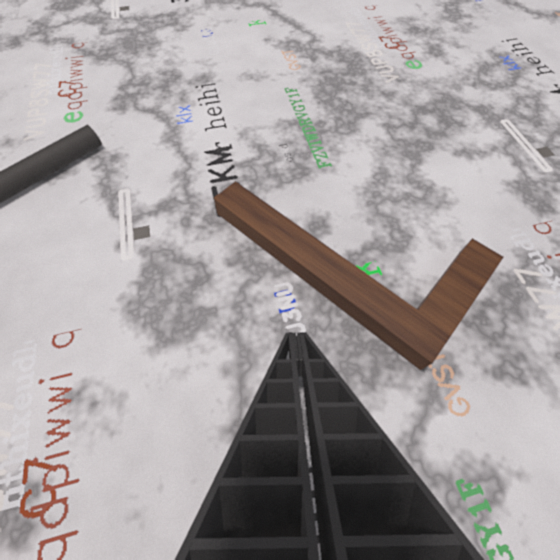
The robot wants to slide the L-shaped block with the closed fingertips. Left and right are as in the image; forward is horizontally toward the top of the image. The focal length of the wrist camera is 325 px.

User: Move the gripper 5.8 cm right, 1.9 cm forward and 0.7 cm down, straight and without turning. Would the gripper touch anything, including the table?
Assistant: Yes.

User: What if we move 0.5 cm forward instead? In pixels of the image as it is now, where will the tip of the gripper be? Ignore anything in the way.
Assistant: (295, 330)

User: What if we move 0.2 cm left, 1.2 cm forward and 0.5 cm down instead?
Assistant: (292, 322)
